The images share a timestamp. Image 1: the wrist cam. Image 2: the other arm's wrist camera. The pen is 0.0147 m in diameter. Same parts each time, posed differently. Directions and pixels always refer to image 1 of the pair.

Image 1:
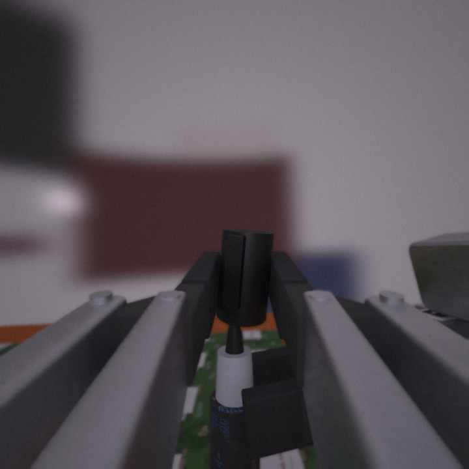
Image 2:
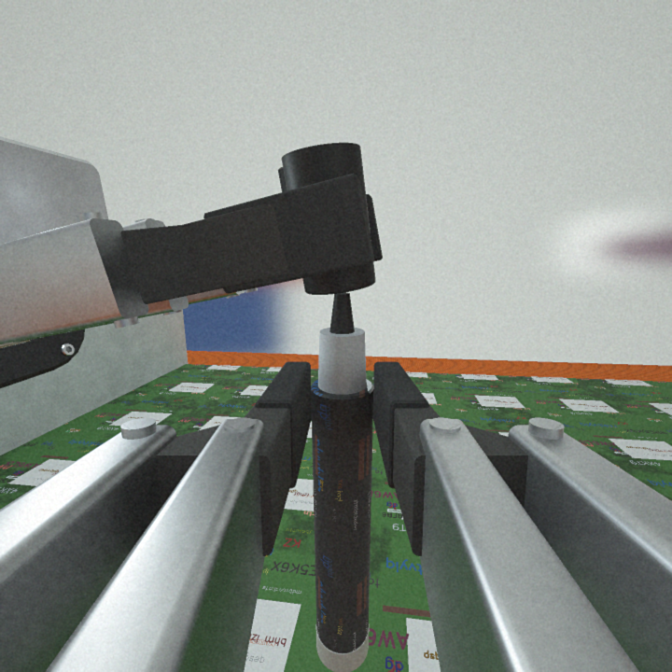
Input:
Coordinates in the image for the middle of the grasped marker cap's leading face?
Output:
[241, 316]

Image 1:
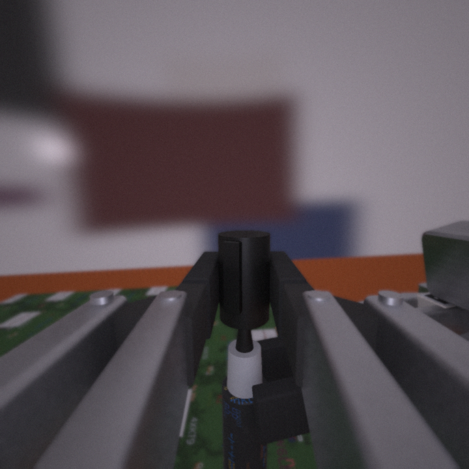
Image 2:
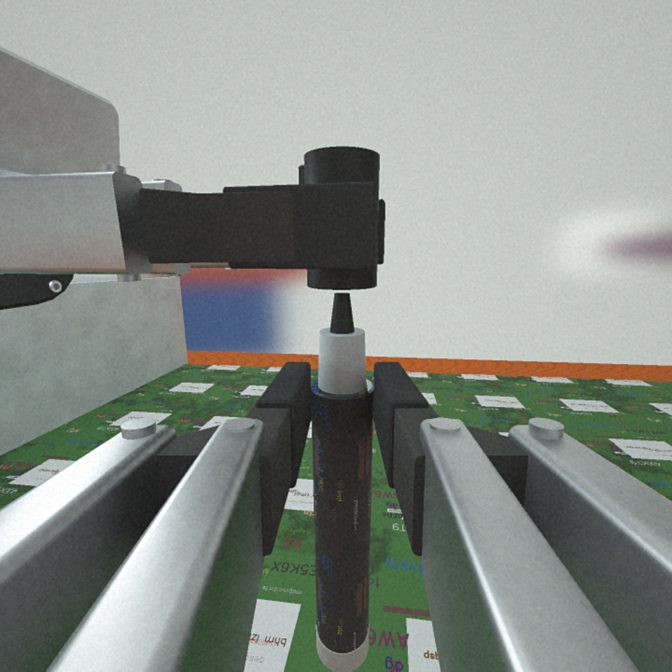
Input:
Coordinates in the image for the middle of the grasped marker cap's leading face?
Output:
[244, 316]

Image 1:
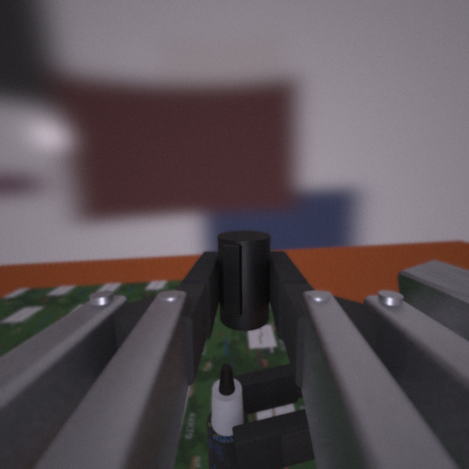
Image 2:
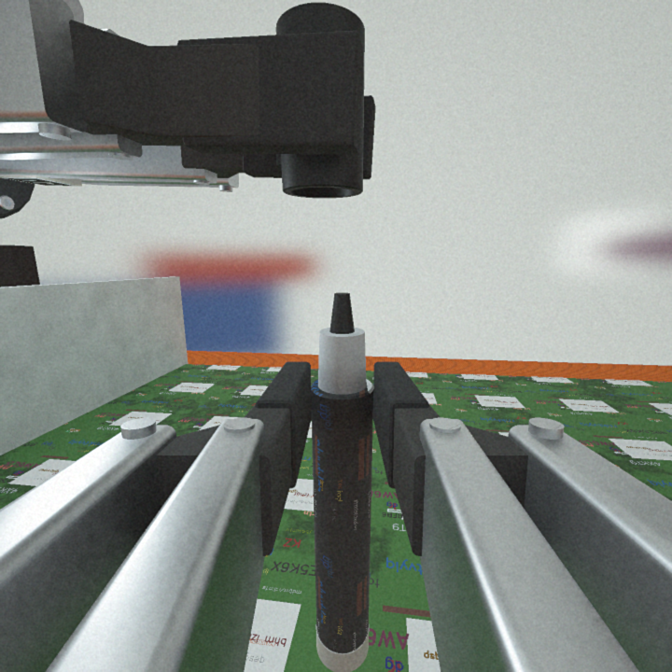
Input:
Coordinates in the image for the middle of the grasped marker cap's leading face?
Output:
[244, 317]

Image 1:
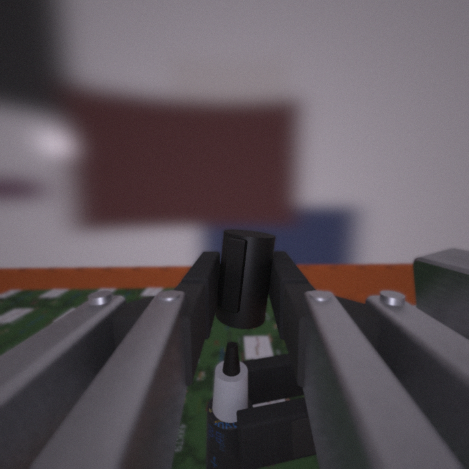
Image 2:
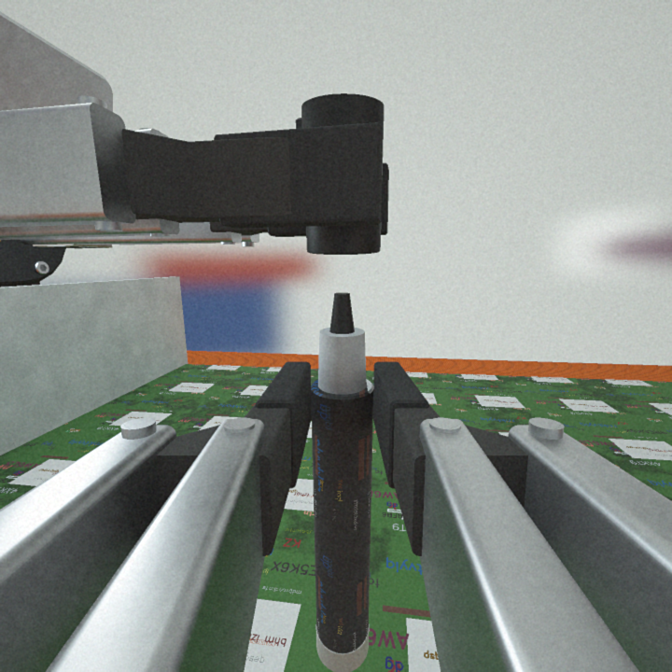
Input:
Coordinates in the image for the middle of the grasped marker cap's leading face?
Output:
[240, 316]
